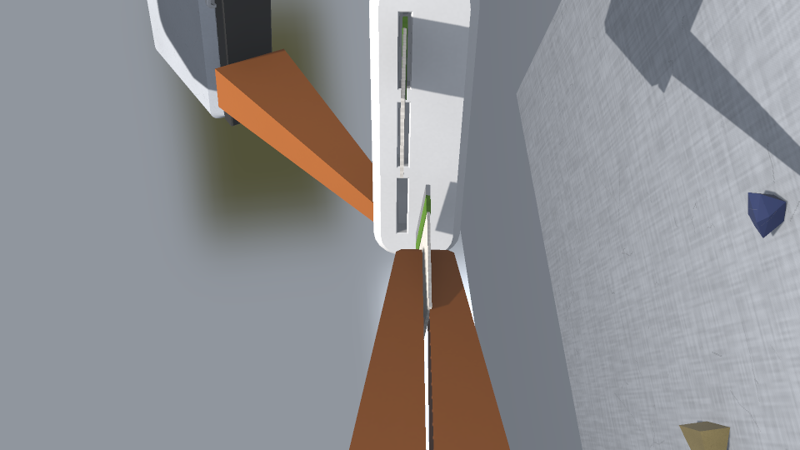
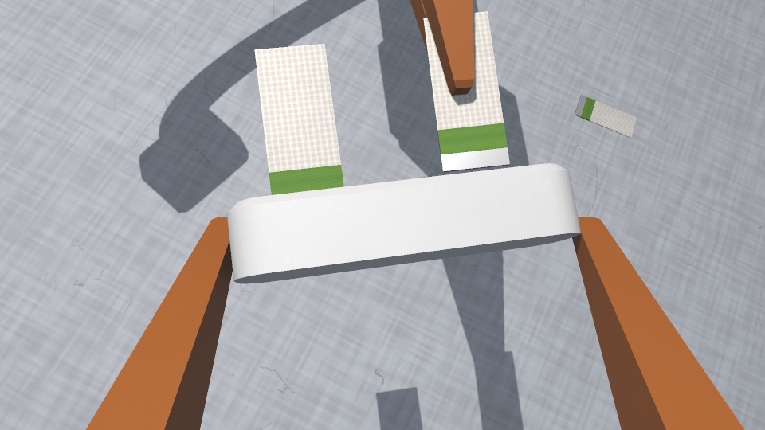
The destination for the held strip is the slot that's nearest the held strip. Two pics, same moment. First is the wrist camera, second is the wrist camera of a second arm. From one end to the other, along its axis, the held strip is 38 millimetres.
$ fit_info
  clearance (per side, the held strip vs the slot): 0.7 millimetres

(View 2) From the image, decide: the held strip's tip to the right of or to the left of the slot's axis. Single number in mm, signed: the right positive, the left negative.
-3.0

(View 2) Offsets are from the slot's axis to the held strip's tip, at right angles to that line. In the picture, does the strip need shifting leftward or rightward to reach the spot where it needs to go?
It needs shifting rightward.

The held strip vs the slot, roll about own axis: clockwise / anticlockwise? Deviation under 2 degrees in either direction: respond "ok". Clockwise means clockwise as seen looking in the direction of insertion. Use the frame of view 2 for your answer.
Clockwise

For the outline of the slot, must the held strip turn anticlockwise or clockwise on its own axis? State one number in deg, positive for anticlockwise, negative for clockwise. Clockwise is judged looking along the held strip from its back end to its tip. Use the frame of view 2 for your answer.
7

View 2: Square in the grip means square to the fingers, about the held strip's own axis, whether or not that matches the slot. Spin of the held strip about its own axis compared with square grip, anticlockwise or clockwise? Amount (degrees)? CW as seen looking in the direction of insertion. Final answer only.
Clockwise, 7 degrees

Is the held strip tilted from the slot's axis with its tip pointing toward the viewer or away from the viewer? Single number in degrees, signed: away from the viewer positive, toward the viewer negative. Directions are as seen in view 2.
-1

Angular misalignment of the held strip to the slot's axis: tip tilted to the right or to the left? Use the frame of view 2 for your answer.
Left

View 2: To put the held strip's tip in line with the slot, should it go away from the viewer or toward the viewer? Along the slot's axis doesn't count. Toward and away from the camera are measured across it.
Toward

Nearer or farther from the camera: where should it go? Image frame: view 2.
nearer
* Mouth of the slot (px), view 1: [402, 206]
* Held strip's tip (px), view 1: [422, 209]
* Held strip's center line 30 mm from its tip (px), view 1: [423, 301]
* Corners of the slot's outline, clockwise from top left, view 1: [397, 178], [408, 179], [406, 233], [397, 233]
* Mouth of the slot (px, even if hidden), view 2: [490, 174]
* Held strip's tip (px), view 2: [476, 168]
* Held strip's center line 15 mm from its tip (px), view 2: [467, 106]
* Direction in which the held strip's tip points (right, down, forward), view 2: [0.11, 0.98, -0.16]
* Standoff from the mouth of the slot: 3.0 mm
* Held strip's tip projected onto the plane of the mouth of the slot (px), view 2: [478, 180]
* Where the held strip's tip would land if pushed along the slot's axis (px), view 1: [422, 202]

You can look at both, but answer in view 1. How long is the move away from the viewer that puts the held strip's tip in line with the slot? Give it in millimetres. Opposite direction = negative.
1.5

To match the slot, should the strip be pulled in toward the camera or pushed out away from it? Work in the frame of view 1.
Pushed out
